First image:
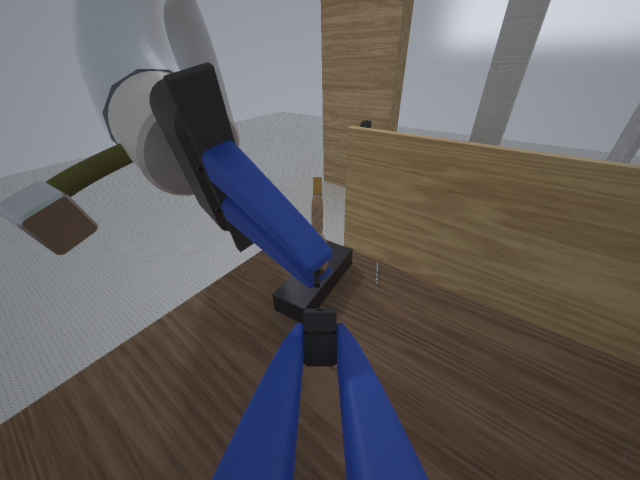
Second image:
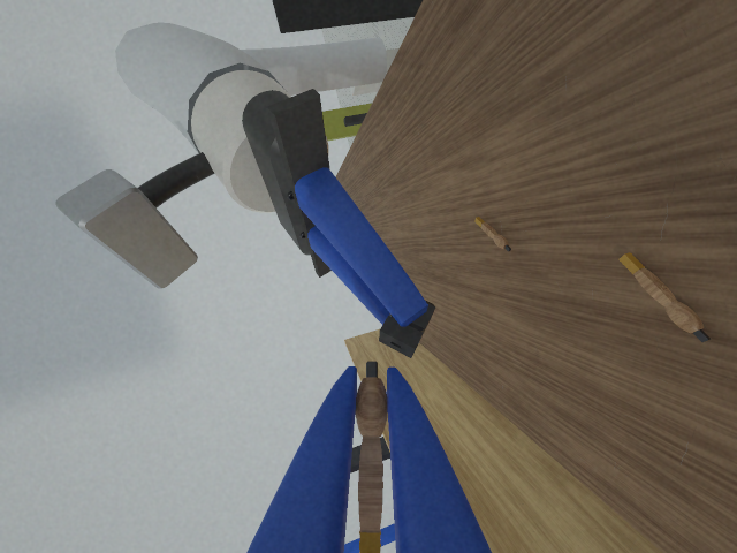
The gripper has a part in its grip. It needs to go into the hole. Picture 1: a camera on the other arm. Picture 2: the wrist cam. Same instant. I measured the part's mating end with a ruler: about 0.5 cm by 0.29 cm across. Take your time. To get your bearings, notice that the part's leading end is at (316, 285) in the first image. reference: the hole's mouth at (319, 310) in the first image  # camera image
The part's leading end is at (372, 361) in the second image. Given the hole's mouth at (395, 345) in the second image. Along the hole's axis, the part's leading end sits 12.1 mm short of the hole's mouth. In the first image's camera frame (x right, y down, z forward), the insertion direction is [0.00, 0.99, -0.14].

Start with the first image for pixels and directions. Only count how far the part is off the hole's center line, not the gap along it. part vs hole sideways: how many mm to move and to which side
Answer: 1.4 mm, right
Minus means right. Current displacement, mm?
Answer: 1.4 mm
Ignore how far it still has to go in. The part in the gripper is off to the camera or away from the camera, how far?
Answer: To the camera, 5.5 mm.
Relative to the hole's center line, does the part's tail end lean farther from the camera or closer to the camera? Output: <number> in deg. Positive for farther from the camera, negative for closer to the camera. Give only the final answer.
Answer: 28
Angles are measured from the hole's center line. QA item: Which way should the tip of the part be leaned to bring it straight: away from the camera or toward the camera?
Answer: The tip should be leaned 28° away from the camera.
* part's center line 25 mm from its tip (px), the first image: (317, 242)
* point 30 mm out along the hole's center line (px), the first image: (319, 249)
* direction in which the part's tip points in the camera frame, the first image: [0.00, 0.81, -0.59]
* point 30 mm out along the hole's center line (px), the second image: (362, 407)
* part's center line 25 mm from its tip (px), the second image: (371, 425)
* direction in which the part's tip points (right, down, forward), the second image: [0.02, -0.87, 0.49]
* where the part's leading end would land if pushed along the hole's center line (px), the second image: (385, 338)
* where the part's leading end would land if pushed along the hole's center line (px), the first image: (316, 311)
